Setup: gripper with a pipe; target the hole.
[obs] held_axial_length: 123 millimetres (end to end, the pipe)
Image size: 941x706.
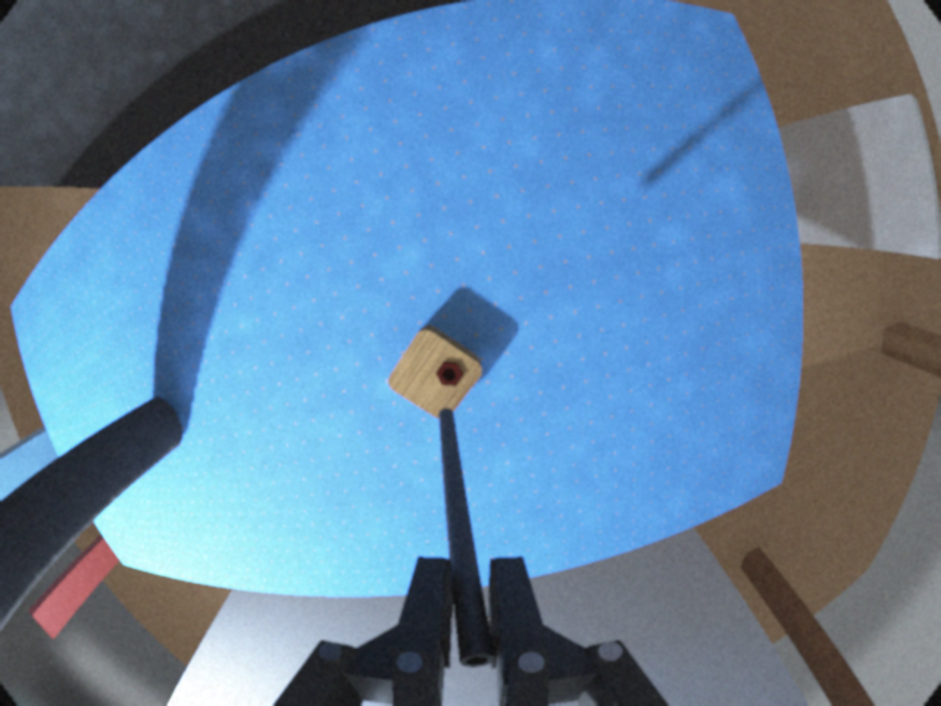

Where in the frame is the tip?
[446, 414]
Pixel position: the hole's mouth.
[449, 374]
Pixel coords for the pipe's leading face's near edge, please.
[447, 407]
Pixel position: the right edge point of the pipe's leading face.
[454, 415]
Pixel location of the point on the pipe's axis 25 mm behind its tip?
[449, 440]
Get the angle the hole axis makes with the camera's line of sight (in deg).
19
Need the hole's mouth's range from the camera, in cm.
23.2 cm
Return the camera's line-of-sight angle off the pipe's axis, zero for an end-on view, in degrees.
26
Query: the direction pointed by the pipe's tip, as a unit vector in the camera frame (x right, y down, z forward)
[-0.11, -0.28, 0.95]
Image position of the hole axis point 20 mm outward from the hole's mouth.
[447, 385]
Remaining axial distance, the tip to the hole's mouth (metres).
Unclear at this size: probably 0.0480 to 0.0720 m. A closer look would settle it.
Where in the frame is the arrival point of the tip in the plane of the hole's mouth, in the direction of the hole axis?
[451, 374]
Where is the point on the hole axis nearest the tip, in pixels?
[443, 414]
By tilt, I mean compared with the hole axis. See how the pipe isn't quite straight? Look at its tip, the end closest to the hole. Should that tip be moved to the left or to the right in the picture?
Right
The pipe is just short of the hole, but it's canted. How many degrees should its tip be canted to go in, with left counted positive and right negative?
-6°
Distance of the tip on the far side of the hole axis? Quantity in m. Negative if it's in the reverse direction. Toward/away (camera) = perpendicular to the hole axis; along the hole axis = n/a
-0.0003
